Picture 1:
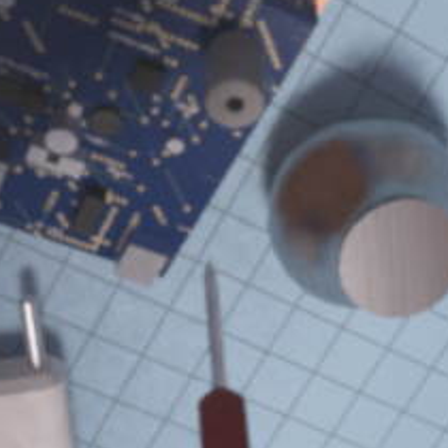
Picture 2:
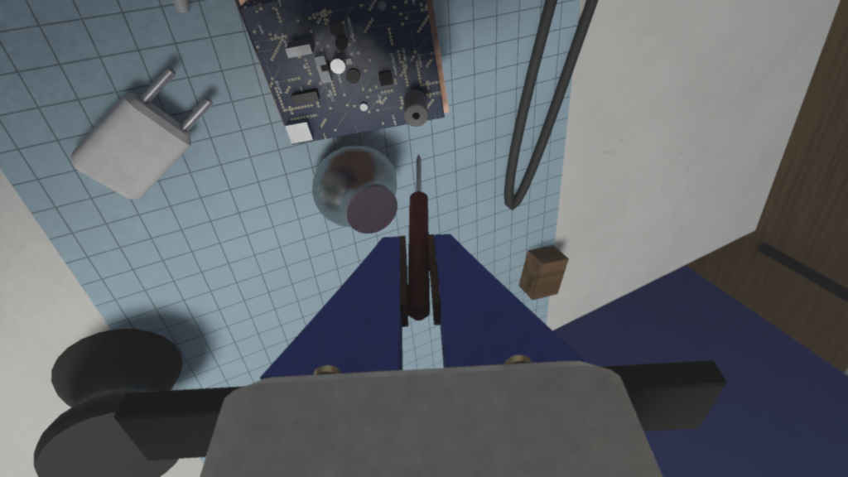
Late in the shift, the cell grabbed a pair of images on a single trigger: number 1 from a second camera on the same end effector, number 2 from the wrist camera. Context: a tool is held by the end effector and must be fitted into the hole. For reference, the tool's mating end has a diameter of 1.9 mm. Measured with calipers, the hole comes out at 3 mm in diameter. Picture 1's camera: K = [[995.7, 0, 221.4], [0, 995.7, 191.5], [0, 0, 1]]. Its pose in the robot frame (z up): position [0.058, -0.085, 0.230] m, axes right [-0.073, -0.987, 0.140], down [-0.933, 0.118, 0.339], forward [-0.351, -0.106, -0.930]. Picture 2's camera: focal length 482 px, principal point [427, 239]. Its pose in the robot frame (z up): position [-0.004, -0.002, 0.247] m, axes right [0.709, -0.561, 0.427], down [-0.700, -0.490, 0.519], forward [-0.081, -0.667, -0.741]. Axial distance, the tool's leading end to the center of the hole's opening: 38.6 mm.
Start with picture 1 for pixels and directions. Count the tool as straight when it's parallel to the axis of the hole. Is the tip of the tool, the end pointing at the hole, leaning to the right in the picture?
No
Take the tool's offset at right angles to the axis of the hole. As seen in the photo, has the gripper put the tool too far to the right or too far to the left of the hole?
It has put it too far to the left.
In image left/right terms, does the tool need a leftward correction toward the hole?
No
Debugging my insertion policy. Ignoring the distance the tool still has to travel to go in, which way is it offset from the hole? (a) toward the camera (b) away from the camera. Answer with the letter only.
a
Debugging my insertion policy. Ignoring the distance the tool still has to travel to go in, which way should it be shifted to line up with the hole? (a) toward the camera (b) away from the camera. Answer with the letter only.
b
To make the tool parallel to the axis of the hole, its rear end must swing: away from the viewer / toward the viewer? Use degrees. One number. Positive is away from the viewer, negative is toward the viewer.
-6
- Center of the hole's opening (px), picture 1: [235, 105]
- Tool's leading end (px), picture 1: [208, 259]
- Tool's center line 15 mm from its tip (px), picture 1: [217, 351]
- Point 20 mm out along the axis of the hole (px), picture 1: [233, 182]
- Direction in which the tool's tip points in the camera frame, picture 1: [-0.08, -0.73, 0.68]
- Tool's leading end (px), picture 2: [418, 154]
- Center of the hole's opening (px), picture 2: [416, 116]
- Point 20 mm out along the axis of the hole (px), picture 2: [417, 138]
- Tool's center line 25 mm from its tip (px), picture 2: [418, 203]
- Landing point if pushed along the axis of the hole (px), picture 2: [415, 107]
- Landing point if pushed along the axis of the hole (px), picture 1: [216, 95]
